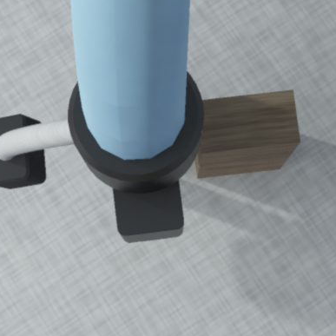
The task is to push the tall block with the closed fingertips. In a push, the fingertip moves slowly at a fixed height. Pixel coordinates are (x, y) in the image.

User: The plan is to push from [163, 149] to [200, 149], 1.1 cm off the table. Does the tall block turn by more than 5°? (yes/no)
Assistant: no
